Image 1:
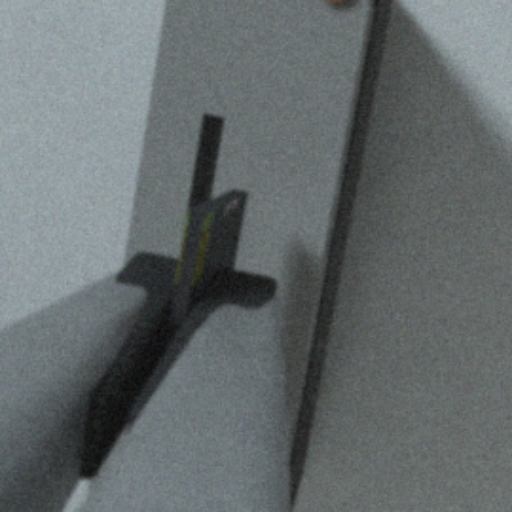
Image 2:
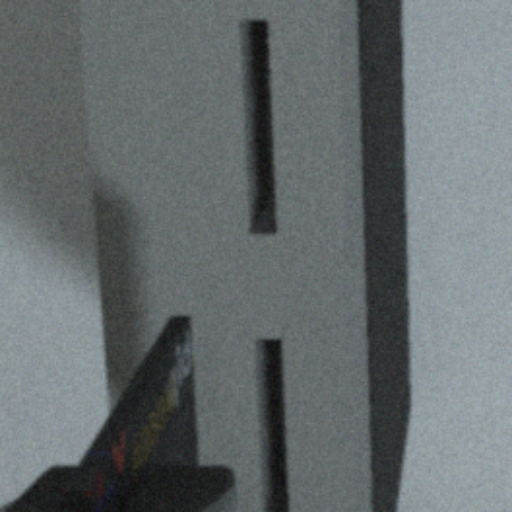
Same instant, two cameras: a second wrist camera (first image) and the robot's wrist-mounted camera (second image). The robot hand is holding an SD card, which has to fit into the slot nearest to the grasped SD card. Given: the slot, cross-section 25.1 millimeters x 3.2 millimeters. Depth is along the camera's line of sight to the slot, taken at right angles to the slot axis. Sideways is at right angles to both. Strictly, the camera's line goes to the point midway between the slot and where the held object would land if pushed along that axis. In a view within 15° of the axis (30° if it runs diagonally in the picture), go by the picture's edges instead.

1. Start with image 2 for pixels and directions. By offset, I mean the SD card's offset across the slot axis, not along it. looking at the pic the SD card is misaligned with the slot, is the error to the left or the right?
to the left
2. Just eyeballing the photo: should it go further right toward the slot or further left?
It should go further right.
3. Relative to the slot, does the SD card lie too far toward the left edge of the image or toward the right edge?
It lies too far toward the left edge.
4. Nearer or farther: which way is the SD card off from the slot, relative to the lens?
Nearer
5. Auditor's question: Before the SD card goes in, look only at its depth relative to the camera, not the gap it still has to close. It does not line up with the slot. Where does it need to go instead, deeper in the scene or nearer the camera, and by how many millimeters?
Deeper in the scene, 4.7 mm
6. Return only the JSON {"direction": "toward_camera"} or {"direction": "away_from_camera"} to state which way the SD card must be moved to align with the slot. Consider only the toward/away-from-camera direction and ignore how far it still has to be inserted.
{"direction": "away_from_camera"}
